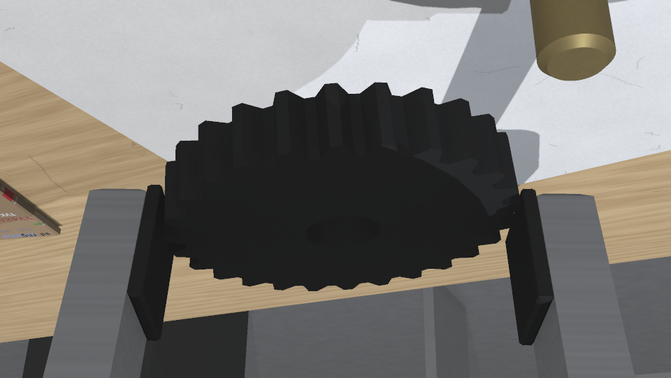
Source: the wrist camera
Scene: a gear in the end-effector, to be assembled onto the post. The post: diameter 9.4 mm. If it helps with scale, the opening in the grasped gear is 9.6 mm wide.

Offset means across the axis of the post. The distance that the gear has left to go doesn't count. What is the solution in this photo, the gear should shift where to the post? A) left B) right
B

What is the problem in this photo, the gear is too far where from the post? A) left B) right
A

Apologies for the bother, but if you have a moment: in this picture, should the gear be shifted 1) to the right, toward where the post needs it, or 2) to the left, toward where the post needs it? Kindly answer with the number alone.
1

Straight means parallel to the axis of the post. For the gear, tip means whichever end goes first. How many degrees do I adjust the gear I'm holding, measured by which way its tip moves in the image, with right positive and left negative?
5.1°

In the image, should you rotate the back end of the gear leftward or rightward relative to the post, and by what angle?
Leftward, 5.1°

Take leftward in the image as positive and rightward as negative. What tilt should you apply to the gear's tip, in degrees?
-5.1°

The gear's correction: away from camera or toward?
Toward the camera.
